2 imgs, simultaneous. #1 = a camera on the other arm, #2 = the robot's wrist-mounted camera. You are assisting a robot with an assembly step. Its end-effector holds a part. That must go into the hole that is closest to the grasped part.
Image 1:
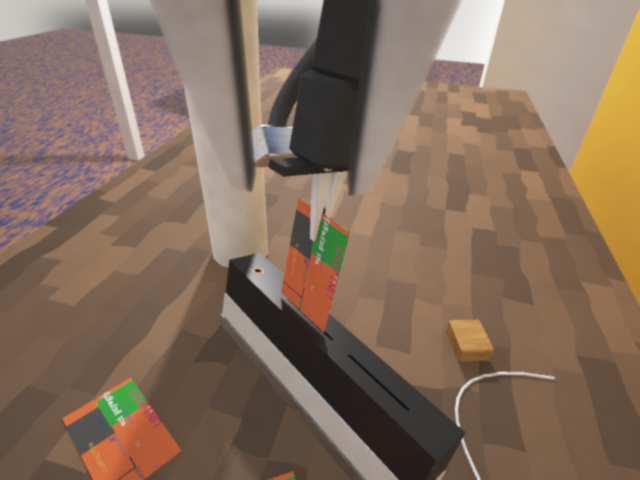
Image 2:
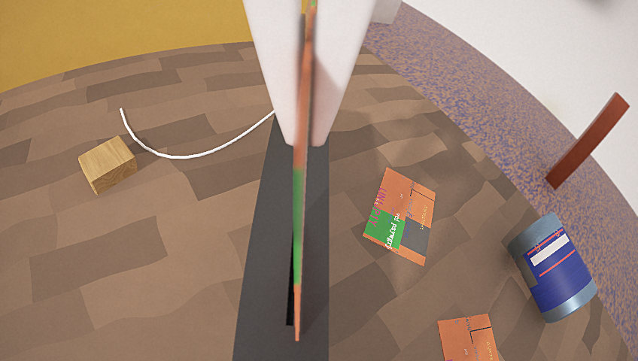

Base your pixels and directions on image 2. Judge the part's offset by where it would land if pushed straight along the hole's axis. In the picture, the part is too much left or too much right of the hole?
Too much right
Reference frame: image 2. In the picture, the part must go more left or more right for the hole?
More left
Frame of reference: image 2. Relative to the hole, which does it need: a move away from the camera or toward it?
away
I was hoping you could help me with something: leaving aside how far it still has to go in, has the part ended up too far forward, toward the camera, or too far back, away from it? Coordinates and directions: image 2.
forward
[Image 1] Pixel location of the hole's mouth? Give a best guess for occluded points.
(309, 318)
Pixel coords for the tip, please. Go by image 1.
(301, 311)
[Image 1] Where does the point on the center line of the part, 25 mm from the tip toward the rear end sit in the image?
(307, 285)
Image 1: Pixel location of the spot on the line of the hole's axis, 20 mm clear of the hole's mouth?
(313, 297)
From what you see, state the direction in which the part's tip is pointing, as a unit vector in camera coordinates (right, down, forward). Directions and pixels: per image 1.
[-0.19, 0.86, 0.46]
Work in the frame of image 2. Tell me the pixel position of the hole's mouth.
(293, 257)
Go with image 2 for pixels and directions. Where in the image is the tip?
(300, 270)
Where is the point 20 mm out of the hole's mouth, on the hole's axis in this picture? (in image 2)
(292, 231)
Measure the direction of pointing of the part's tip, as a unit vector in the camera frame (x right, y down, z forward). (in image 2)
[-0.06, 0.67, 0.74]
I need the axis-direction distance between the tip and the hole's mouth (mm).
2.7
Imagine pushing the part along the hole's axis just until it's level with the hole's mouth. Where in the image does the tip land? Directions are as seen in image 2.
(300, 273)
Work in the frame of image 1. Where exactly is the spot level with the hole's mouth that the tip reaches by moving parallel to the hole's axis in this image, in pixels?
(300, 314)
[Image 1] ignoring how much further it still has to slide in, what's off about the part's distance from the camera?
it's too far
